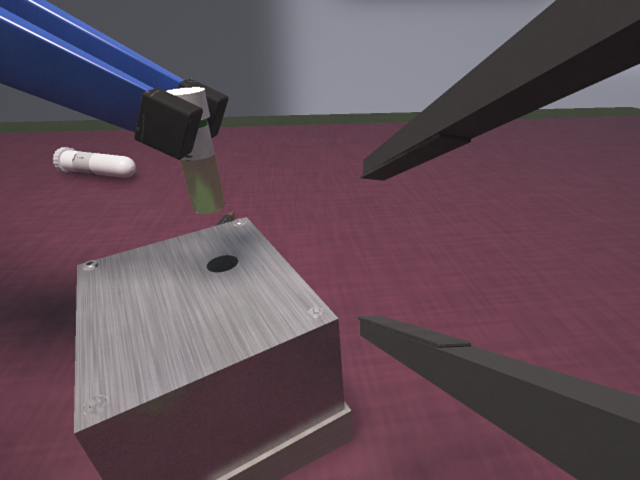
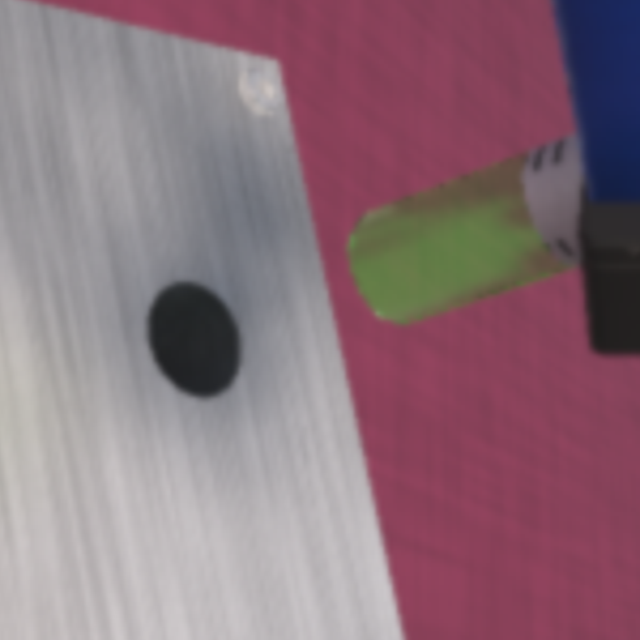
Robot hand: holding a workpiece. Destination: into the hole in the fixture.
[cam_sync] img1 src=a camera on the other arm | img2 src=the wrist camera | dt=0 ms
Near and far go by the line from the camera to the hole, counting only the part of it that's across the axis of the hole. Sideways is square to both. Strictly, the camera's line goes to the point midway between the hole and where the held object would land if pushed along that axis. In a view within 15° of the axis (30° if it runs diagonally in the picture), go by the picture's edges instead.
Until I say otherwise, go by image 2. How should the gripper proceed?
It's lined up and straight, so guide it straight in.
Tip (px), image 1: (209, 207)
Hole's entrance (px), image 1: (222, 263)
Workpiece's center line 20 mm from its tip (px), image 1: (198, 158)
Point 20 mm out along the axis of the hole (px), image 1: (212, 221)
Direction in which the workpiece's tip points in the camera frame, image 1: [0.06, 0.87, 0.49]
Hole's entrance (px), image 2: (196, 339)
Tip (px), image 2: (384, 269)
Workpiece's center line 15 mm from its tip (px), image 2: (505, 226)
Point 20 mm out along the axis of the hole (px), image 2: (339, 288)
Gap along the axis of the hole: 25.9 mm
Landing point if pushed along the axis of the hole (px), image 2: (197, 336)
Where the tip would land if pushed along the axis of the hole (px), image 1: (222, 263)
